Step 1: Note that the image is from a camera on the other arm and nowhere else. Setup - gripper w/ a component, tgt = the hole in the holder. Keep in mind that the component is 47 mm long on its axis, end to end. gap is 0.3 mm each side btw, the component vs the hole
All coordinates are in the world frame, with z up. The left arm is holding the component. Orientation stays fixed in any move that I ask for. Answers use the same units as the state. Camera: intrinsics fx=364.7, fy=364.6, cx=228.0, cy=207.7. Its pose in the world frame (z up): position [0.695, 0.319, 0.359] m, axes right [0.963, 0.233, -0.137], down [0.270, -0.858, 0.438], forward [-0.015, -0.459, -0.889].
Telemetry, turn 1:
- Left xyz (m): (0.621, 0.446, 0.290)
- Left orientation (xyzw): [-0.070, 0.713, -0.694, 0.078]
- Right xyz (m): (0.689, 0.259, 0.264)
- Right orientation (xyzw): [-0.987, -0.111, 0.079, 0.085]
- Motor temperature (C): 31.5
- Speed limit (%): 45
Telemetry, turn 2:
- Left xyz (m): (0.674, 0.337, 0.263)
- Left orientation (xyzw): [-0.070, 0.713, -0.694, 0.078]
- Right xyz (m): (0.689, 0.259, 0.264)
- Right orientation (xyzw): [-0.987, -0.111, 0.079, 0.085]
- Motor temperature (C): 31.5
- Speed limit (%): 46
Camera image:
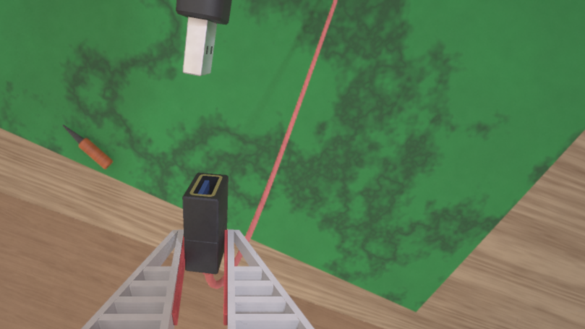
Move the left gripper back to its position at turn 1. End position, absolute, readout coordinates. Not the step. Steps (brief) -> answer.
Now at (0.674, 0.337, 0.263)
Move by (-0.053, 0.109, 0.027)
x: 0.674 - 0.053 = 0.621
y: 0.337 + 0.109 = 0.446
z: 0.263 + 0.027 = 0.290
=> (0.621, 0.446, 0.290)

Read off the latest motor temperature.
31.5 C
